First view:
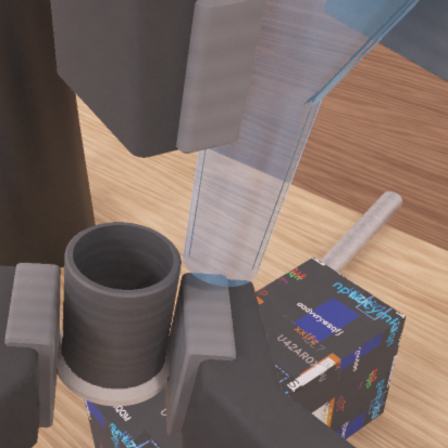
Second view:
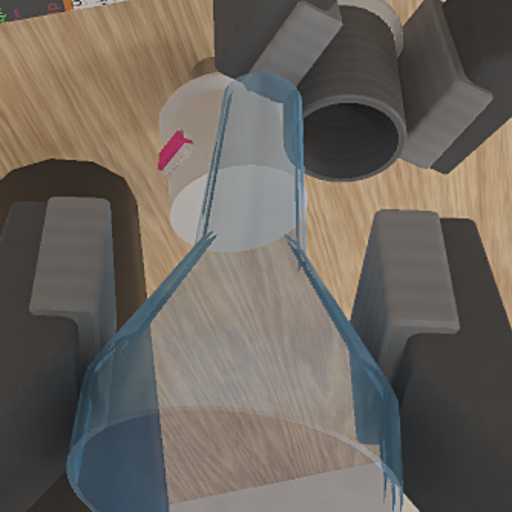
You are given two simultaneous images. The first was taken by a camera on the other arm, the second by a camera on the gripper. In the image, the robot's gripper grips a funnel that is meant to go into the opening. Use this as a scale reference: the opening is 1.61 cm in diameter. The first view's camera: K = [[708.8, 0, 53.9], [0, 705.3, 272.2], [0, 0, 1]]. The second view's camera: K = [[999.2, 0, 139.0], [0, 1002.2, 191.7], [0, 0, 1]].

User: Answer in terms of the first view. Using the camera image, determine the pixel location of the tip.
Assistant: (220,262)
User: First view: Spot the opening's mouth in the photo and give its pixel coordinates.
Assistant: (123,255)
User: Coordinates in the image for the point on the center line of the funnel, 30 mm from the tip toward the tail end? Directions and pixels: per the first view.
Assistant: (266,83)
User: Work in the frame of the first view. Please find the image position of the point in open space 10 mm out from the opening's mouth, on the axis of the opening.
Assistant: (128,205)
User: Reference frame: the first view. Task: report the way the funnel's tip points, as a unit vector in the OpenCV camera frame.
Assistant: [-0.05, 0.77, 0.64]
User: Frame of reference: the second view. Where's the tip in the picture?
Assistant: (261,102)
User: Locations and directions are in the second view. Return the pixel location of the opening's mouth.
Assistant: (344,142)
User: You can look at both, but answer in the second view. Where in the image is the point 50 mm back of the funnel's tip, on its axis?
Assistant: (238,399)
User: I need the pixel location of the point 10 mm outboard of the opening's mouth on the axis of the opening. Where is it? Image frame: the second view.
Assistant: (348,189)
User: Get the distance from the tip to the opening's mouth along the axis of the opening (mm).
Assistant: 0 mm
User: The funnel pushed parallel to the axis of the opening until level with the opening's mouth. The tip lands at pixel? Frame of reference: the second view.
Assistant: (261,100)
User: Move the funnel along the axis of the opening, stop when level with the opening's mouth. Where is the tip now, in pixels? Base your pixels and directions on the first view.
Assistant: (219,264)
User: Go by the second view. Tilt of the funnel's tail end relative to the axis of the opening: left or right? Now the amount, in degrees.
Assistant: Left, 3 degrees
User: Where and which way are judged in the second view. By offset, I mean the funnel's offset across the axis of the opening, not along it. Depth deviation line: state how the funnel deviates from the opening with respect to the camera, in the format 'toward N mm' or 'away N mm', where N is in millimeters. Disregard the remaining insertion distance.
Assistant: toward 9 mm
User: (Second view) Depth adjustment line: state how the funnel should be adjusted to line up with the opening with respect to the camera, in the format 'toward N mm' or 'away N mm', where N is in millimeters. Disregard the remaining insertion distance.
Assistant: away 9 mm
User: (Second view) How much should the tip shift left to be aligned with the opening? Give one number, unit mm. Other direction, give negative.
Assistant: -12
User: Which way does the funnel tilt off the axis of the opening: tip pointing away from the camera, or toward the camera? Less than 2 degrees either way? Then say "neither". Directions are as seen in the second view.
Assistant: neither
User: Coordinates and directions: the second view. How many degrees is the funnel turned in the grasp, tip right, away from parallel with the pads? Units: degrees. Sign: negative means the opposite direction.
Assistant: 4
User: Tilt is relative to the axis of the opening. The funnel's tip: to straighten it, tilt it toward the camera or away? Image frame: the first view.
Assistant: Away, by 2°.
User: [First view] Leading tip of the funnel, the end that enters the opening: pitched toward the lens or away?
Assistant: Toward the lens
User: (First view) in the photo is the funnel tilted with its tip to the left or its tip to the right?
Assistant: left
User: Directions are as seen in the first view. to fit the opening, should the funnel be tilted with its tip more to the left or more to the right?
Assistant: right
